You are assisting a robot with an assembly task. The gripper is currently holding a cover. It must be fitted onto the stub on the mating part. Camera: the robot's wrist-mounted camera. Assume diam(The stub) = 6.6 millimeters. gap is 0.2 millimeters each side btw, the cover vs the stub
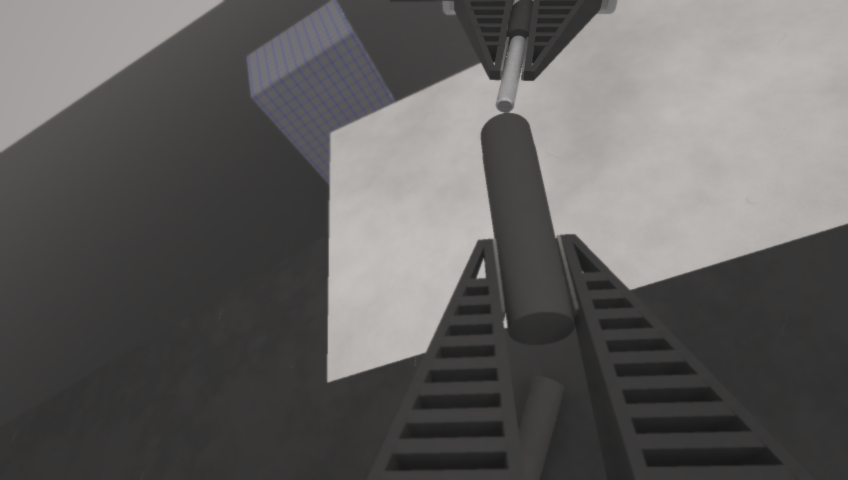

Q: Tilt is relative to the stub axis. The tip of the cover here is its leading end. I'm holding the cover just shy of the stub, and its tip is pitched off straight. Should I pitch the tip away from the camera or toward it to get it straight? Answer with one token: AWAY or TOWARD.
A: TOWARD
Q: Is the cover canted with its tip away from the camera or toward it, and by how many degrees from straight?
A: Tip away from the camera, 7°
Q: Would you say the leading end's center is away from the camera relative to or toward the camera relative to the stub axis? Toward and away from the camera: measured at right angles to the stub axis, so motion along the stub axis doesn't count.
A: away
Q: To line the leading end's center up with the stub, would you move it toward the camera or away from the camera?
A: toward
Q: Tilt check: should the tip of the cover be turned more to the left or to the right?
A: right
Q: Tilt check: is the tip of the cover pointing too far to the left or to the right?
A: left
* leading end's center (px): (505, 134)
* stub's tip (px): (504, 106)
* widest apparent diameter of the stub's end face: 15 px
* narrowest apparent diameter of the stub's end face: 12 px
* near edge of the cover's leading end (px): (509, 112)
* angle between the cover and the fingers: 0 degrees
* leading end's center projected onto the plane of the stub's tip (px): (509, 112)
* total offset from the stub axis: 3 mm
